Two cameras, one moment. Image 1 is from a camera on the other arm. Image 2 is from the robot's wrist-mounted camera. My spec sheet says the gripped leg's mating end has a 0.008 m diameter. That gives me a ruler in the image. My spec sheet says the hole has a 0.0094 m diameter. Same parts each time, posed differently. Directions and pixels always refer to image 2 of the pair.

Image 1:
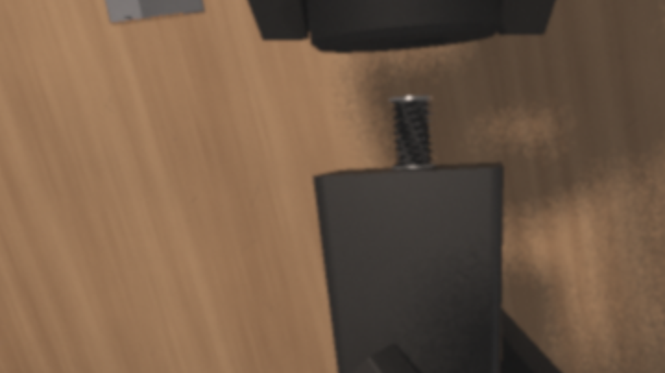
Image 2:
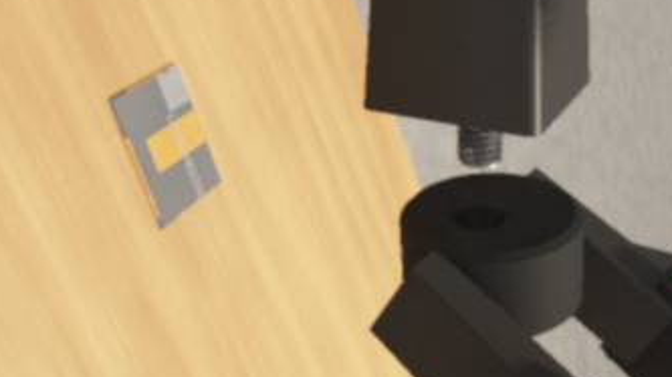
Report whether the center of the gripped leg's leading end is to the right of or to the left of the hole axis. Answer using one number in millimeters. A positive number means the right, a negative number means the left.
0
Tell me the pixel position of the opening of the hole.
(480, 214)
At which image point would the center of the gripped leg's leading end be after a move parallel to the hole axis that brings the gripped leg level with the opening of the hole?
(480, 206)
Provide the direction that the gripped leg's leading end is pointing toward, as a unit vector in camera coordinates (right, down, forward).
[0.00, 0.94, 0.34]

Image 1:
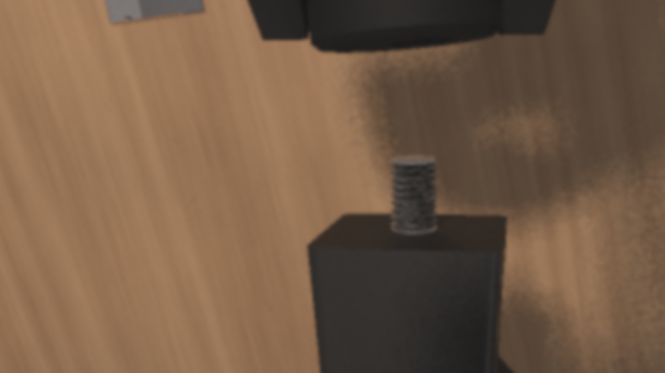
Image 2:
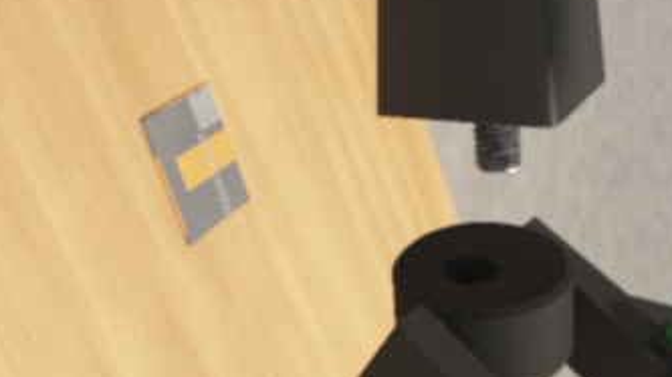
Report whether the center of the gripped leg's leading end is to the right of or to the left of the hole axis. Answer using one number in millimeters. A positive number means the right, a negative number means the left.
5
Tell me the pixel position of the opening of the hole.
(471, 267)
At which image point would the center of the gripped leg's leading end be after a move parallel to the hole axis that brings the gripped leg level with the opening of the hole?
(500, 265)
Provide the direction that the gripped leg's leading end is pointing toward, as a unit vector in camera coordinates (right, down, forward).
[0.06, 0.96, 0.26]

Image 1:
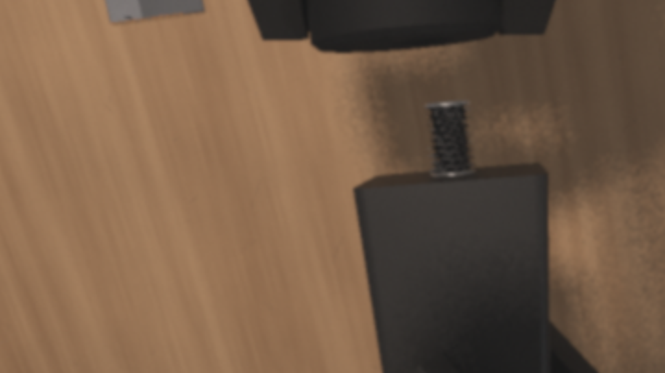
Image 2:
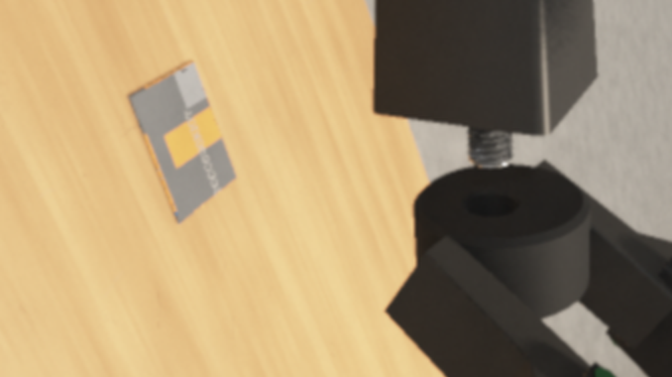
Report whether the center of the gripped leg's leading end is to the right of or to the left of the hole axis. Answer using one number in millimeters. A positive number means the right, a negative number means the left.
0
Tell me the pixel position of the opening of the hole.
(491, 202)
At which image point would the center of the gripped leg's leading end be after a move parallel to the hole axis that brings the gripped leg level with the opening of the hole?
(491, 212)
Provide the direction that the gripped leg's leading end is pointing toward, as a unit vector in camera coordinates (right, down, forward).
[0.04, 0.94, 0.35]

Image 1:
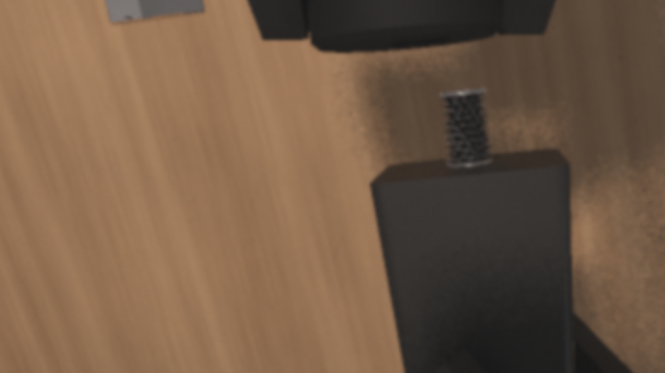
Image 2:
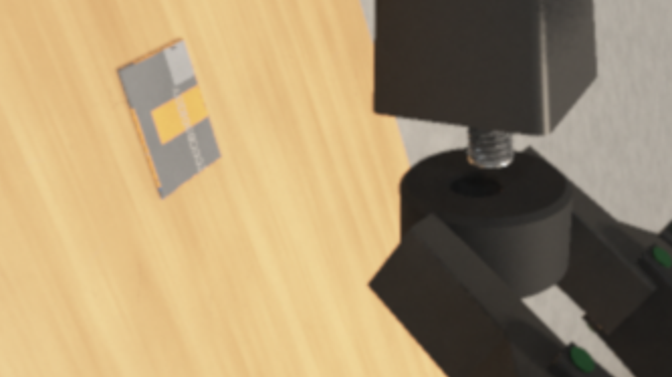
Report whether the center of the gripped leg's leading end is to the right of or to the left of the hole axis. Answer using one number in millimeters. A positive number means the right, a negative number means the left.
2
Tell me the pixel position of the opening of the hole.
(476, 184)
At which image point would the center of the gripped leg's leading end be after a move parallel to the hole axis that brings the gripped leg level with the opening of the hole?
(488, 204)
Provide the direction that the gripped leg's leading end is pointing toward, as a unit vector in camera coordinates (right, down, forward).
[0.04, 0.93, 0.35]

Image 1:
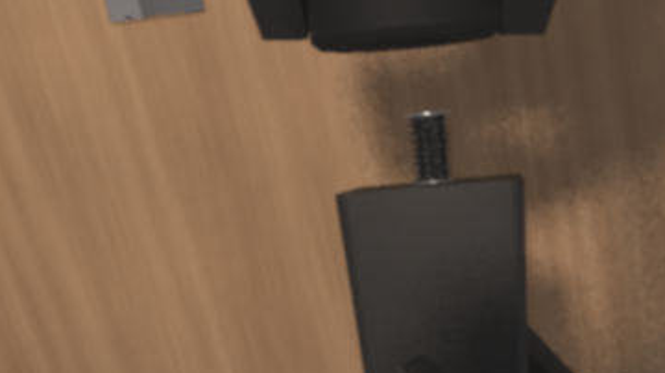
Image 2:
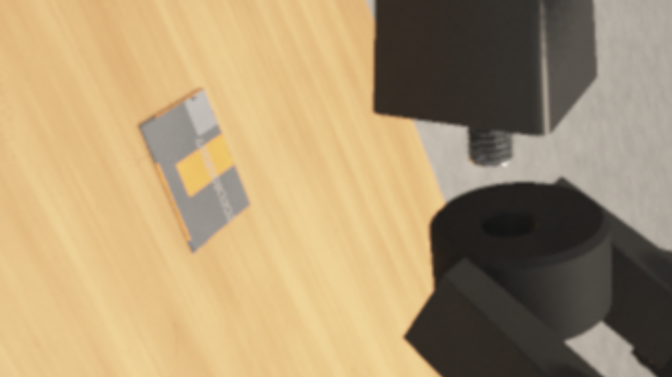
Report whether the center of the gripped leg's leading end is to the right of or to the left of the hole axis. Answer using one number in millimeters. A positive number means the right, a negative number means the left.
-3
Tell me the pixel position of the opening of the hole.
(508, 222)
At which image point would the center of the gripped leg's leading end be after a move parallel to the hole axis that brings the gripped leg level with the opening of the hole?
(494, 220)
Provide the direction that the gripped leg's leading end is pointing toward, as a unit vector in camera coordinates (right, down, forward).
[0.04, 0.93, 0.35]

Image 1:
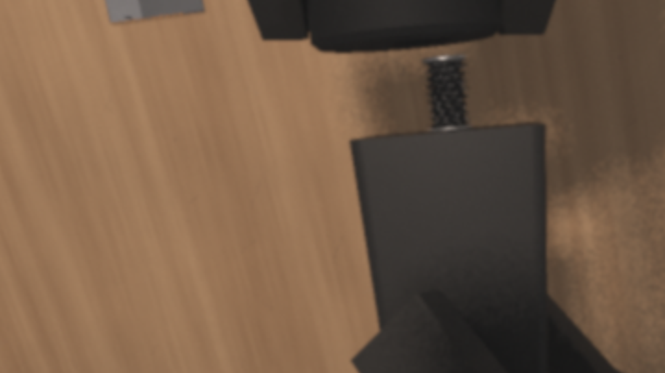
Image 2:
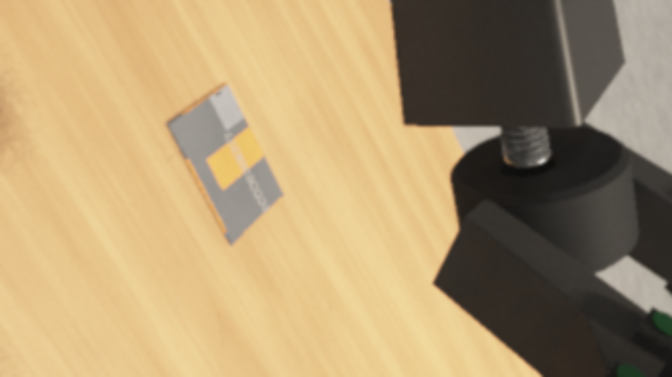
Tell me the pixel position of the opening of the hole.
(528, 163)
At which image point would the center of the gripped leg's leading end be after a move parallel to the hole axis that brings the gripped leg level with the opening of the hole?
(529, 173)
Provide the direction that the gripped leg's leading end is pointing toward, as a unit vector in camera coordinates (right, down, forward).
[0.16, 0.93, 0.33]
